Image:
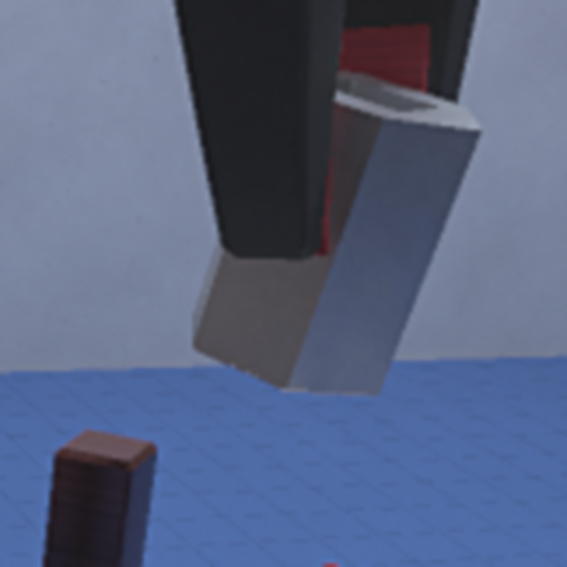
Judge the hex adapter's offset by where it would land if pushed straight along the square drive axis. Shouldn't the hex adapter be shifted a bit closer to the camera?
No

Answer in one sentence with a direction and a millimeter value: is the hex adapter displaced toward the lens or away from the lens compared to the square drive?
It is displaced 2.6 mm toward the lens.

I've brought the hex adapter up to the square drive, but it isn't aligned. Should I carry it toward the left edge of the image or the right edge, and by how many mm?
The left edge, 17.2 mm

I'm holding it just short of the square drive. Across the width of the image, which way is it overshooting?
To the right.

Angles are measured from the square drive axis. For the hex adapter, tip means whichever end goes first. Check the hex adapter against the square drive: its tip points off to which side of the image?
Left

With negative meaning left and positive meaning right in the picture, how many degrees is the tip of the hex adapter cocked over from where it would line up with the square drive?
-9.5°

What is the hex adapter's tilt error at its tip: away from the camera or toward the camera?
The tip is off by 3.2° away from the camera.
